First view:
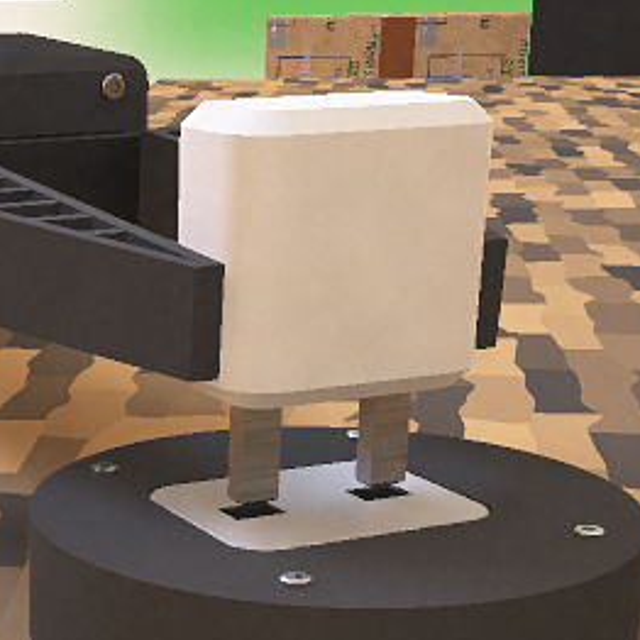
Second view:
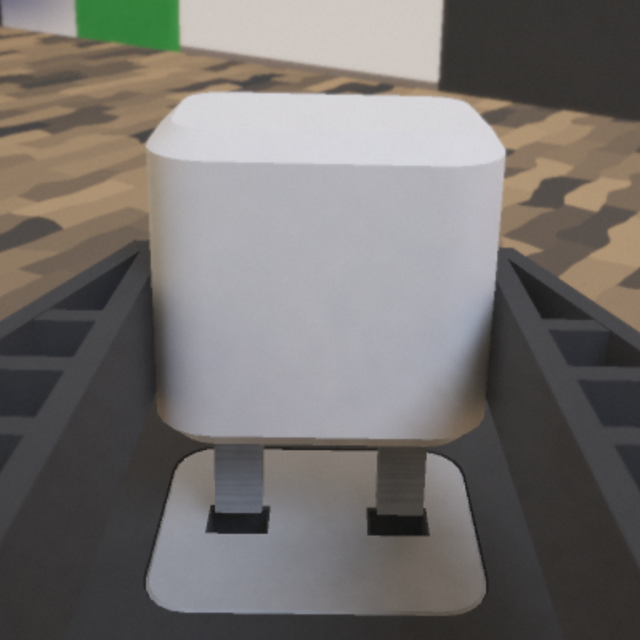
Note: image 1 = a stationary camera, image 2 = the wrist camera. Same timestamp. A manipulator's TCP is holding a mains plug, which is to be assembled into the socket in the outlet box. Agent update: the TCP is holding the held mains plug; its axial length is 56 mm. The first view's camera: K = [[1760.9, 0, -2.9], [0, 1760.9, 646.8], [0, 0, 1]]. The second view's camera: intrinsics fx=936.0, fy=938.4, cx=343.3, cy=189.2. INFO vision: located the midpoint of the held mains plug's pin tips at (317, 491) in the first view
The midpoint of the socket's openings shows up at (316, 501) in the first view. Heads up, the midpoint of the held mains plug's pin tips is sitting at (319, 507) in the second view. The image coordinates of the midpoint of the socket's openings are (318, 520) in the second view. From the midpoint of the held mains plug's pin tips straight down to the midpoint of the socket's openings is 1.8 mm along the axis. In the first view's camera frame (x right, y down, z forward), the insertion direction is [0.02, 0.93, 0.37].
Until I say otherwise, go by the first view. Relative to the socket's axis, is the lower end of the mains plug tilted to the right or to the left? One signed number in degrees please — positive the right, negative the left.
0

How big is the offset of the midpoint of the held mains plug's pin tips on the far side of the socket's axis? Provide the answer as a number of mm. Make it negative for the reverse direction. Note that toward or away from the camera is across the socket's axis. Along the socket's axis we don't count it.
-0.4

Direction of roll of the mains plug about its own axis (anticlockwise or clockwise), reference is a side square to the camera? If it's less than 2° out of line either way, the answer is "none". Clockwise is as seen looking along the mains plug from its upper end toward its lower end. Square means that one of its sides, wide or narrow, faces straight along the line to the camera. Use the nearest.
Anticlockwise
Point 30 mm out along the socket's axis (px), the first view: (326, 301)
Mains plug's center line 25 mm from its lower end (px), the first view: (325, 324)
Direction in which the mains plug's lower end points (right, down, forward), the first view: [0.02, 0.93, 0.37]
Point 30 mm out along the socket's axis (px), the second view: (322, 323)
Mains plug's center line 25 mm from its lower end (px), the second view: (322, 344)
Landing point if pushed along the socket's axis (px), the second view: (319, 518)
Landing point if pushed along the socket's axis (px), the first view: (316, 502)

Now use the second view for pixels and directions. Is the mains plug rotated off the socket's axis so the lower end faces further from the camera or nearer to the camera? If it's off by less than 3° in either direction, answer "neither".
neither
